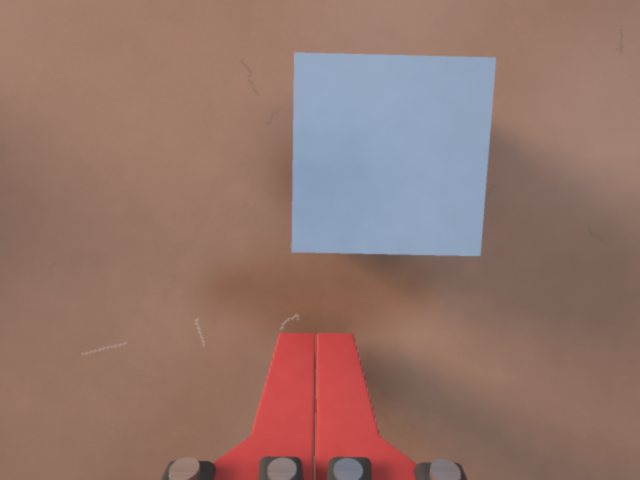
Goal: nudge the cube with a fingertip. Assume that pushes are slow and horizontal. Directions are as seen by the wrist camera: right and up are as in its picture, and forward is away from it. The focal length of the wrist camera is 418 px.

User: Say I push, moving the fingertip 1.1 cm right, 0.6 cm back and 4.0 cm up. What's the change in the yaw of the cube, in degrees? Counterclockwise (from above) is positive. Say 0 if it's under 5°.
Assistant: 0
